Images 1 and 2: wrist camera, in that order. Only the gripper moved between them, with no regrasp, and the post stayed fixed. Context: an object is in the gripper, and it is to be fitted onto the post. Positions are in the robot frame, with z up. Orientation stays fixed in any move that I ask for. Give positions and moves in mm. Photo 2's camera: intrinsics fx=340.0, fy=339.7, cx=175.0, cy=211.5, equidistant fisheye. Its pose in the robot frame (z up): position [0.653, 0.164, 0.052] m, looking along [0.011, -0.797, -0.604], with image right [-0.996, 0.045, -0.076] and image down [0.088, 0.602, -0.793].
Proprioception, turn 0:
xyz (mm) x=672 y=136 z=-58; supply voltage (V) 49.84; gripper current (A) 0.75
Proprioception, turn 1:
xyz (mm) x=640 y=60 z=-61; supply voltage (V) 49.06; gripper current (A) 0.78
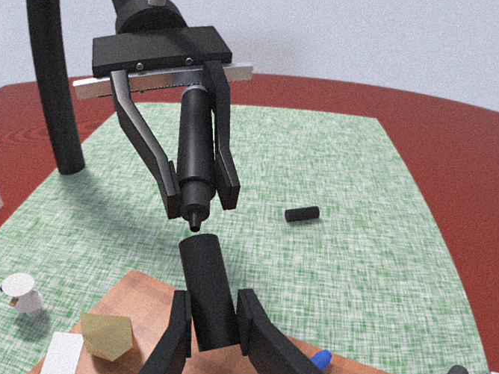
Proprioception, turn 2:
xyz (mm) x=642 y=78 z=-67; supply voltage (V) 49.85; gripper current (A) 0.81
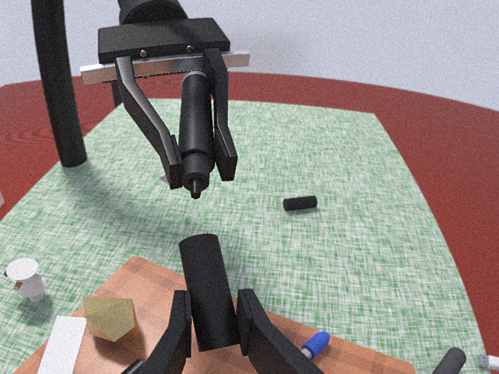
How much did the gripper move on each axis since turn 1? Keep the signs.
x=2 y=18 z=-6

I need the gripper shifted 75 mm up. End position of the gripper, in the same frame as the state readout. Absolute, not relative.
x=642 y=78 z=8
